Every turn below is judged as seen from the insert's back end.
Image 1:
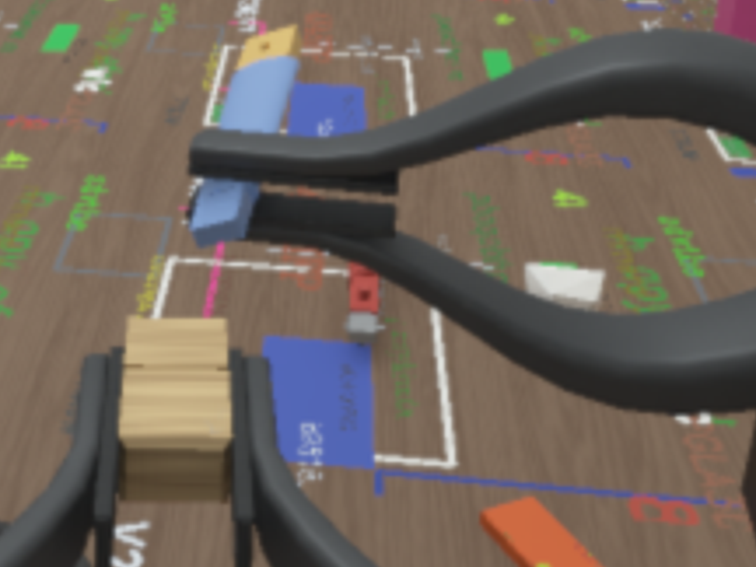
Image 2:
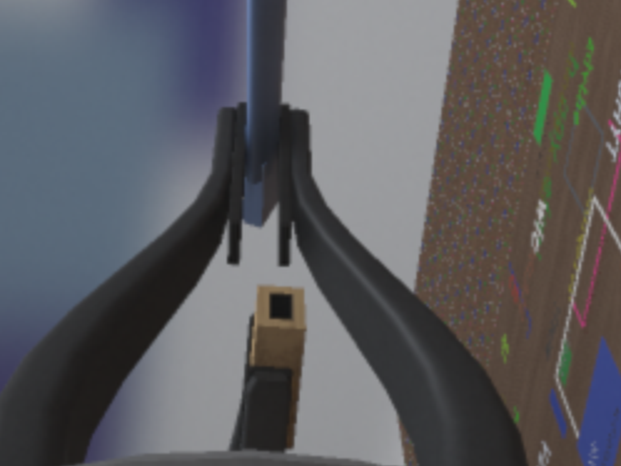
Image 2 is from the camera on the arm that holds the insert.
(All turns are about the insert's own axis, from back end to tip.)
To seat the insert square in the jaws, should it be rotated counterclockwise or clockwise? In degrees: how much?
counterclockwise, 21.9 degrees
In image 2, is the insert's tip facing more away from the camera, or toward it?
away
